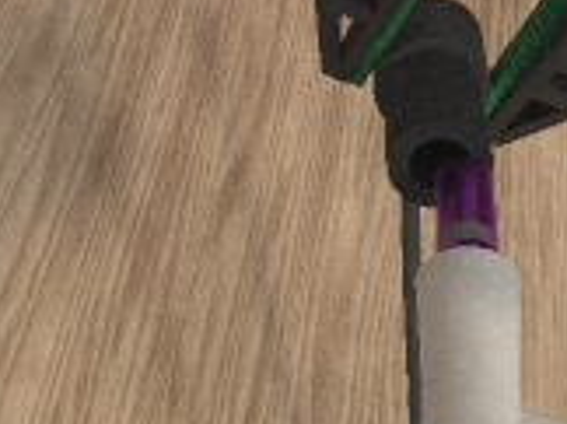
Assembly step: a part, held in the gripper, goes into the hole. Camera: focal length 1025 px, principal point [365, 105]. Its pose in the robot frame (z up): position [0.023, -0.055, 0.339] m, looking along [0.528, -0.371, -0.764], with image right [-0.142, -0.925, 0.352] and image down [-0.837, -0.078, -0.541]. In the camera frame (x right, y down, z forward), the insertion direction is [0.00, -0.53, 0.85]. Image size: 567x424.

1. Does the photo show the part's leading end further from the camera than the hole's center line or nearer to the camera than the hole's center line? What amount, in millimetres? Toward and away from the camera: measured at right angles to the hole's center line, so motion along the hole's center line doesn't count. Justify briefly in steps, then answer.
Tip at [465, 177], hole at [439, 165]
Gap along the axis ≈ 0.7 mm
Pushed straight in, it lands at [464, 173]
Its miss has a component of 10.7 px further from the camera
Scale that way ≈ 6.63 px/mm
Offset = 10.7 / 6.63 = 1.6 mm
Answer: further, 1.6 mm

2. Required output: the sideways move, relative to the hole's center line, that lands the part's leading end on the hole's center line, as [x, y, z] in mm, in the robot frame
[1.0, 3.2, -0.1]

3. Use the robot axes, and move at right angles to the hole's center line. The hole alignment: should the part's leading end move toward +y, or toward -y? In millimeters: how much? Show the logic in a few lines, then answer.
Move to the right ≈ -2.9 mm, along [-0.08, -0.88, 0.47]
Move further from the camera ≈ -1.6 mm, along [-0.45, -0.39, -0.81]
y: -2.9 × -0.88 + -1.6 × -0.39 = 3.2 mm
Answer: +y, 3.2 mm

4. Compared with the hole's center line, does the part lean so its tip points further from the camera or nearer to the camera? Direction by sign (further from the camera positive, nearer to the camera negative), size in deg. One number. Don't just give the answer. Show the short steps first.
If it were straight, the part would be seen about 36° from end-on
It's seen about 44° from end-on
Its back end leans 44 - 36 = 8° further from the camera, so its tip points nearer to the camera
Answer: -8

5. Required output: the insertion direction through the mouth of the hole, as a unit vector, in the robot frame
[0.89, -0.28, -0.36]

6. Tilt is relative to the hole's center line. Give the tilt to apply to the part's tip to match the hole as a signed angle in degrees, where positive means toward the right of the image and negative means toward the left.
-4°

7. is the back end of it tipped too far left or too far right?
left

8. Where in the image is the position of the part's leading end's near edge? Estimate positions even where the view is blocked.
[462, 155]

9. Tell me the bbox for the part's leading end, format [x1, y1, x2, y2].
[435, 155, 494, 197]

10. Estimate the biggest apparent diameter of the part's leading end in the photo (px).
58 px

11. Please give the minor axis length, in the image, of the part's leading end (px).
42 px

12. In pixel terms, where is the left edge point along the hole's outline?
[409, 169]

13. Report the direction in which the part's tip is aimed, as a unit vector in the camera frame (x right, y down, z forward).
[0.06, -0.64, 0.77]

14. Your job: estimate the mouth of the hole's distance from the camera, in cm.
12.6 cm

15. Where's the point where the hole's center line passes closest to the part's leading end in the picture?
[440, 168]

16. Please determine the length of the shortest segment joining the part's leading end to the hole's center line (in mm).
3.3 mm
